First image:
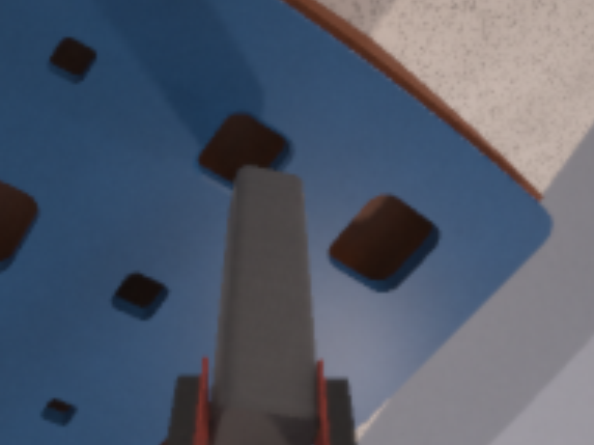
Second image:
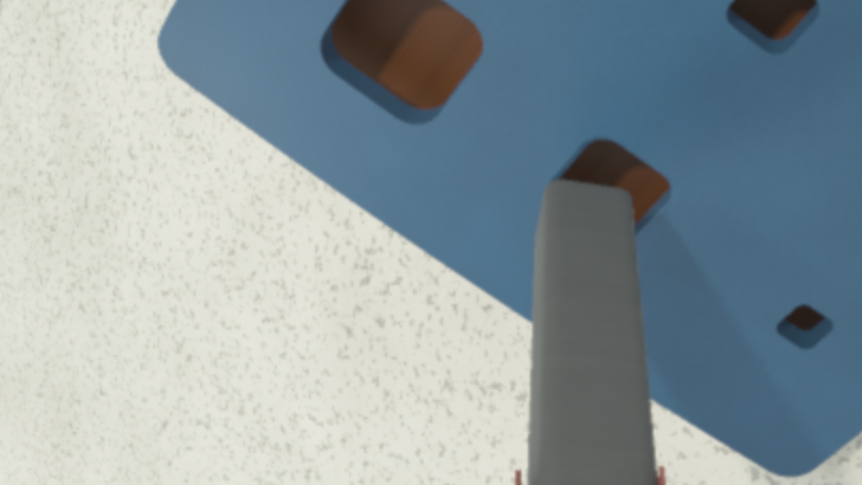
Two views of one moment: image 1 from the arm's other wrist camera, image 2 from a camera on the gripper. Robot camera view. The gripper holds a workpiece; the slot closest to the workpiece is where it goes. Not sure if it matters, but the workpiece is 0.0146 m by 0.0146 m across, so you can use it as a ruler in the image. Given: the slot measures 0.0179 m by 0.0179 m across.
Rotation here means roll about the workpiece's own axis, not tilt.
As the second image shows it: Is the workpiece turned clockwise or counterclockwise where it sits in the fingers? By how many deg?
12 degrees clockwise
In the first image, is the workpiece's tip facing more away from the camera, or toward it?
away
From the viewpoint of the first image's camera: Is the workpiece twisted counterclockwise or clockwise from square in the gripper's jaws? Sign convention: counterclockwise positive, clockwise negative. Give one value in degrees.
-12
